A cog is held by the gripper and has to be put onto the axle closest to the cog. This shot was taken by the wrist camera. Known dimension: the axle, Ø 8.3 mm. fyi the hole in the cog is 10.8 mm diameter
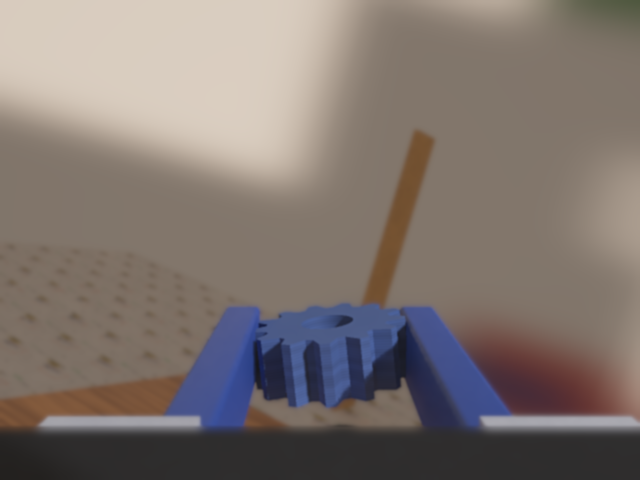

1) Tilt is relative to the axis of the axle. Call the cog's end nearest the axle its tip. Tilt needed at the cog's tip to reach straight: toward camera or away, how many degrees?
Toward, 3°

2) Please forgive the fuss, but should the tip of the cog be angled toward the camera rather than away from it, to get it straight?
Yes

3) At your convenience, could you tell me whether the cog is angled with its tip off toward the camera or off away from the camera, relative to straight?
Away

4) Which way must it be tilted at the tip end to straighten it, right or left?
left

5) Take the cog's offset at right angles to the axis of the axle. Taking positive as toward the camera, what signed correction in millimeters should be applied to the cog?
+4.5 mm

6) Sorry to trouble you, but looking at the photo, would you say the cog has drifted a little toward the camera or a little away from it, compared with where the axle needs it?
away

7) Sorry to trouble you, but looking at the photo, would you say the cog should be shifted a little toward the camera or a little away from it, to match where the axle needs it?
toward

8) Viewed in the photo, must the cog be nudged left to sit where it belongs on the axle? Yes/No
No

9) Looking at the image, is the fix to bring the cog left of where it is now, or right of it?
The fix is to bring it right.

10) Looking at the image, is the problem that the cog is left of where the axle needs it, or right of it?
It's left of it.
